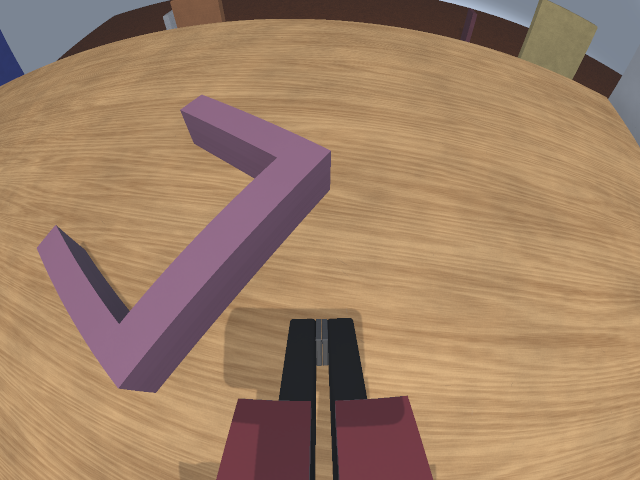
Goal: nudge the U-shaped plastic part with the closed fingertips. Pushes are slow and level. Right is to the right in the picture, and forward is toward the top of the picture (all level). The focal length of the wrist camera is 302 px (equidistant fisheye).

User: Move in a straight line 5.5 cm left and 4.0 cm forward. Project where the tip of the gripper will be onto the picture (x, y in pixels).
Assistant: [216, 252]

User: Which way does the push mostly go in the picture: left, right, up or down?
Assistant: left

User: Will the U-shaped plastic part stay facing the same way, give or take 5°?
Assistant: Yes

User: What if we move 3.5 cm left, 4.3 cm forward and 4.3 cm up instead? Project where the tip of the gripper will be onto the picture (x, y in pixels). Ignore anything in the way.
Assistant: [233, 198]
